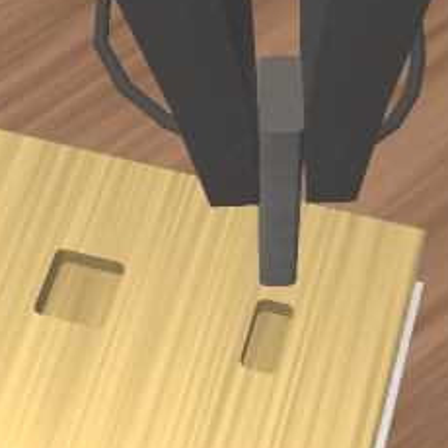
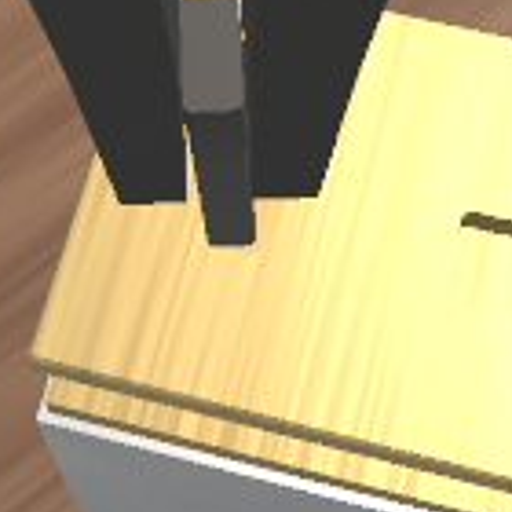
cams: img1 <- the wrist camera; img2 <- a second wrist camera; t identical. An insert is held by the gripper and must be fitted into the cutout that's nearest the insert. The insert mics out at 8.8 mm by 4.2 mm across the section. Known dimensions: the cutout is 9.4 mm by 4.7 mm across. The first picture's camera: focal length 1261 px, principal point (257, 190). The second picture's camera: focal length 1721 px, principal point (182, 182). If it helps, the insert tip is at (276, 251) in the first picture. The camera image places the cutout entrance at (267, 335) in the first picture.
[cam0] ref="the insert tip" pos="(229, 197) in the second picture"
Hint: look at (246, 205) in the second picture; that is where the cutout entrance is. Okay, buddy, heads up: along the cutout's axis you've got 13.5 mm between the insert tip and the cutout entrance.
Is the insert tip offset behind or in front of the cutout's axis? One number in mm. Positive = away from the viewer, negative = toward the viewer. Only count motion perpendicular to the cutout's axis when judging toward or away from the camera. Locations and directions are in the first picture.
+5
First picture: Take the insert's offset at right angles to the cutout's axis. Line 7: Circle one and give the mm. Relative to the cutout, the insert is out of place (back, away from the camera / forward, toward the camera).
Back, away from the camera, 5 mm
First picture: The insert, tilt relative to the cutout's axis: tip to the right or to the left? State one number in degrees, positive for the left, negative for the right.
+1
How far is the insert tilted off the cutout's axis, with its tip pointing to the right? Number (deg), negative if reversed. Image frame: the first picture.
-1
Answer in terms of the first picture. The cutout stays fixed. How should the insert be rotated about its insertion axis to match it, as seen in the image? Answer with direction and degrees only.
clockwise 17 degrees
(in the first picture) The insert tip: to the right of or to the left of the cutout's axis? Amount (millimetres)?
1 mm right
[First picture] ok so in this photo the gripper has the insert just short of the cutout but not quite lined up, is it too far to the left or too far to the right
too far to the right
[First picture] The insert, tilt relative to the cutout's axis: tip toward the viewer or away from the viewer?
toward
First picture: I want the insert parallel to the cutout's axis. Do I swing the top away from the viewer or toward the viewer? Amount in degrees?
3 degrees toward
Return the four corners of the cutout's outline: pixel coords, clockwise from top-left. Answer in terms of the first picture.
(258, 296), (295, 306), (275, 376), (237, 366)
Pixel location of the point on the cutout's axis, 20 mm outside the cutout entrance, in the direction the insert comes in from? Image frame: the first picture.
(264, 265)
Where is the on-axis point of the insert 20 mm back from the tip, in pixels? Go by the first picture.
(279, 154)
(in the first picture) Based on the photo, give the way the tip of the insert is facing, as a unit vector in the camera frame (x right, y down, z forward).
[0.00, 0.53, 0.85]
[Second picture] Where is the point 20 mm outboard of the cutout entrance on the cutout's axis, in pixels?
(243, 113)
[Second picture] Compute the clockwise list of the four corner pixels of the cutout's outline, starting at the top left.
(234, 154), (283, 166), (258, 256), (208, 244)
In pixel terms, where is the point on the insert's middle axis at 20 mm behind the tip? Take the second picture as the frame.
(218, 108)
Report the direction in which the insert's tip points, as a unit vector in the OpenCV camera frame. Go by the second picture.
[0.07, 0.34, 0.94]
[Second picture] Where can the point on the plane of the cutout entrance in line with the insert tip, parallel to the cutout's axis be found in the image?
(233, 253)
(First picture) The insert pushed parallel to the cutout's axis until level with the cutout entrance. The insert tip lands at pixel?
(277, 299)
